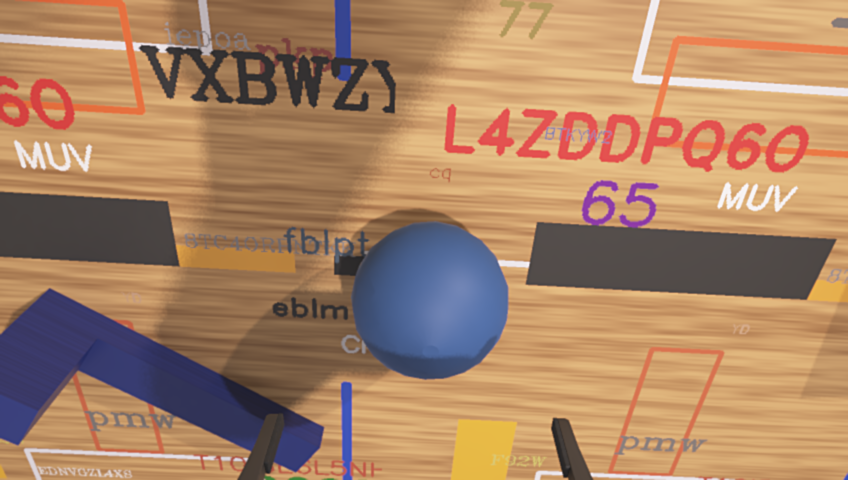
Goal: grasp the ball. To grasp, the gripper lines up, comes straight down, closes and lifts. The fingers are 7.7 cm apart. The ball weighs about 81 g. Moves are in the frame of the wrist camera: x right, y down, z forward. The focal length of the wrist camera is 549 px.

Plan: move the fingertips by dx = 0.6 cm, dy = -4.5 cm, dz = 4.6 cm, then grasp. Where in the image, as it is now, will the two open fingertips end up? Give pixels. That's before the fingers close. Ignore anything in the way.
(332, 256) and (540, 259)

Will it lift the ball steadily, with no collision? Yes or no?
No

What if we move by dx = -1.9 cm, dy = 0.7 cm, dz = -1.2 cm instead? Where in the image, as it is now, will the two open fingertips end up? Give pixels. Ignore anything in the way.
(198, 458) and (488, 463)

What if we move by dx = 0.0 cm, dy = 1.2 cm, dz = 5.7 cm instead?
(320, 402) and (517, 405)

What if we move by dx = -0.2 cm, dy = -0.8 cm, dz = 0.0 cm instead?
(277, 391) and (545, 395)

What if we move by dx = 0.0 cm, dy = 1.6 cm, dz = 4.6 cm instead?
(315, 422) and (522, 425)
